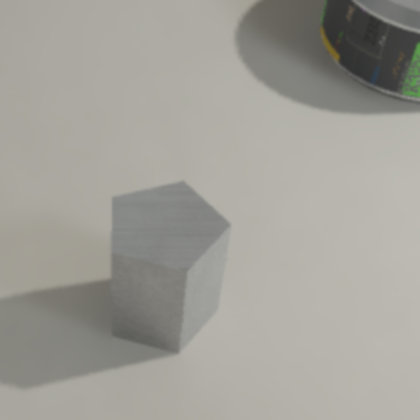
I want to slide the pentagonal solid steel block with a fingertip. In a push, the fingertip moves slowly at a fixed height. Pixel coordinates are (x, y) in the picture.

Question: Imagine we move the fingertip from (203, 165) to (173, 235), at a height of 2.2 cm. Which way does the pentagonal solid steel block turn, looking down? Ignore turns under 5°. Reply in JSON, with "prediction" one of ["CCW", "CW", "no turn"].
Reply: {"prediction": "no turn"}
